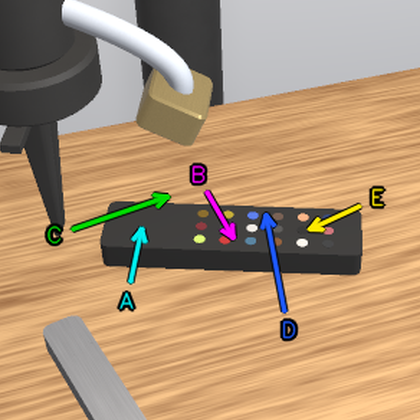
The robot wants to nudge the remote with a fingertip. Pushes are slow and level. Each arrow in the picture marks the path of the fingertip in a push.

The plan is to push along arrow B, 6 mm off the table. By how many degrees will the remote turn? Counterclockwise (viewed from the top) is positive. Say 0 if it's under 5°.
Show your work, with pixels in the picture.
The push goes from (207, 192) to (233, 237).
In the picture, it goes mostly down.
The center of mass is at (233, 237).
The push's line passes through the center of mass.
Pushing down, through the center of mass, slides it with almost no turn.
Answer: 0
